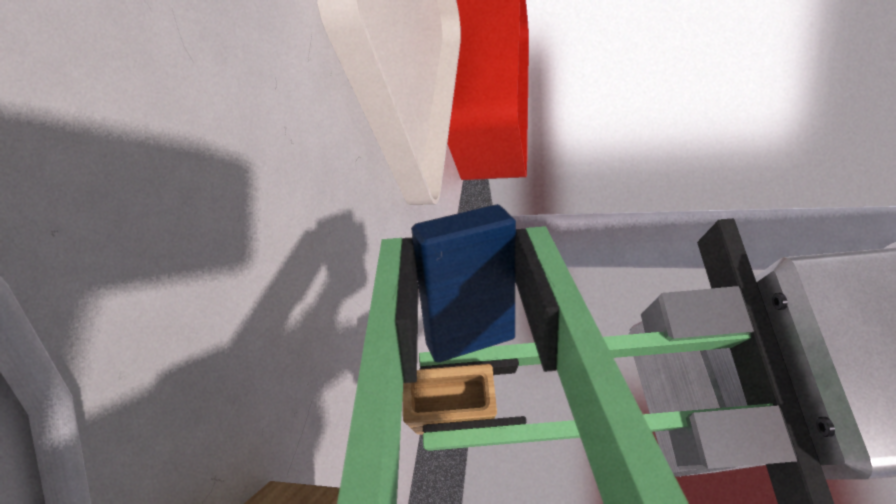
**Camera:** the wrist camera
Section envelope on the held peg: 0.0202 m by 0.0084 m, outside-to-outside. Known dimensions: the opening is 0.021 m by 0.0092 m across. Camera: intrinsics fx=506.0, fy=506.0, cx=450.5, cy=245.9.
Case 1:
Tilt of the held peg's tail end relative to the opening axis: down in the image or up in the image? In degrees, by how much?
Up, 33°
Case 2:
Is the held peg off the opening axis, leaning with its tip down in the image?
Yes
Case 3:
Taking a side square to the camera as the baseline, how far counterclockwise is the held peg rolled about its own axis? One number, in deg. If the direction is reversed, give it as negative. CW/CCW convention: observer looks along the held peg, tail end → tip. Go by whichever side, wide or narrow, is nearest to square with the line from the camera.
19
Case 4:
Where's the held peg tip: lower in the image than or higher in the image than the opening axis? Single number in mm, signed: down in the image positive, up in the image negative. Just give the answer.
-7.4
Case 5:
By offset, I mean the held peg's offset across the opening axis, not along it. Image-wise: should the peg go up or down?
Down
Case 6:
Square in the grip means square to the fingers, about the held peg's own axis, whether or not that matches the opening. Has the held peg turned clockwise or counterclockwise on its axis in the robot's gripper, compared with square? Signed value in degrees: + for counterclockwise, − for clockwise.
17
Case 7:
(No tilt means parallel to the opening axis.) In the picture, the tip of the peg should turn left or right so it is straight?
left
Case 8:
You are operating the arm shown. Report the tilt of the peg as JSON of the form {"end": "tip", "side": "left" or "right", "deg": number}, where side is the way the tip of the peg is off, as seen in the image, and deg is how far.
{"end": "tip", "side": "right", "deg": 3}
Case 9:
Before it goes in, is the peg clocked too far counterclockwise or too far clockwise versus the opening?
counterclockwise
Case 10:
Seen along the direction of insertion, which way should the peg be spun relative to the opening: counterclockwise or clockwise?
It should be spun clockwise.
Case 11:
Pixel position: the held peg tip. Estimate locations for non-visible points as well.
(470, 341)
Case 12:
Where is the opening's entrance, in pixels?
(448, 392)
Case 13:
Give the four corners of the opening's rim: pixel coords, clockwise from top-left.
(410, 379), (484, 373), (487, 406), (411, 412)
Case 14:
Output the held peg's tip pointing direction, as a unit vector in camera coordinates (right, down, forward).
[0.07, 0.84, 0.54]
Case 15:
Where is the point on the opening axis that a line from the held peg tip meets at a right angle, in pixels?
(444, 373)
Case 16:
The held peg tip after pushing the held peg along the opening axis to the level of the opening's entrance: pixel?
(469, 366)
